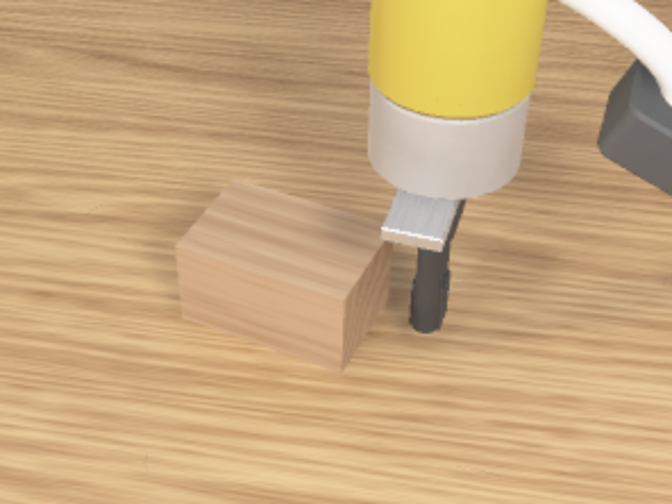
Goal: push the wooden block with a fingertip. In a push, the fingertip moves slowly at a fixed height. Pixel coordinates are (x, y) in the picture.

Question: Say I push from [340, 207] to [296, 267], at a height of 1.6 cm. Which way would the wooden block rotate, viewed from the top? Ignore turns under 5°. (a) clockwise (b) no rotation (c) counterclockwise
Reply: b
